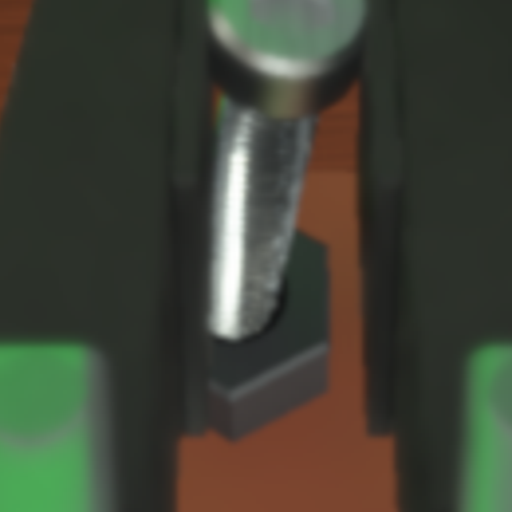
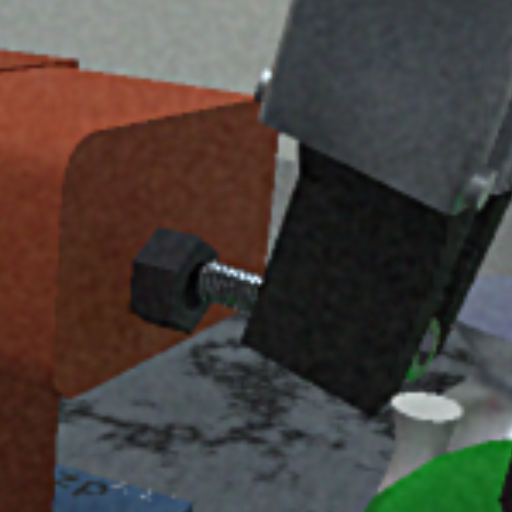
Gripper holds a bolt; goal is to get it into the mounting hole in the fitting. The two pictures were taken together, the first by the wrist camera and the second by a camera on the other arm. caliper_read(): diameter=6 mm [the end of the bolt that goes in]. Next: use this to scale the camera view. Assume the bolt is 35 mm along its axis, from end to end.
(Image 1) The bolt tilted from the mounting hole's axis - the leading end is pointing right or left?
left

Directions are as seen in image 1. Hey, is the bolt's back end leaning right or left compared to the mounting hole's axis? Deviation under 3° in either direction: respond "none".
right

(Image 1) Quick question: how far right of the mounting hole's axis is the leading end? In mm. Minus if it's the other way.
-0.2

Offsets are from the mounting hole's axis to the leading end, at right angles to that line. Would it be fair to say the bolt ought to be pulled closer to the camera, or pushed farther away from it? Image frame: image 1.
pushed

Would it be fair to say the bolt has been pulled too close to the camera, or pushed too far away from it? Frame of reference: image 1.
pulled
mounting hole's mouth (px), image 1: [234, 292]
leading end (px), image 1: [231, 298]
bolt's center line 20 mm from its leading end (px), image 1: [262, 143]
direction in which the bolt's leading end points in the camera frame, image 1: [-0.11, 0.67, 0.73]
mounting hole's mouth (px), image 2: [196, 286]
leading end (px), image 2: [208, 280]
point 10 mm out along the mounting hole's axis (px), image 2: [258, 301]
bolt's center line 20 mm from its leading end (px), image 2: [327, 317]
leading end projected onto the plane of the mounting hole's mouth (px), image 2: [198, 277]
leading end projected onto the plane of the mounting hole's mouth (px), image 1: [231, 310]
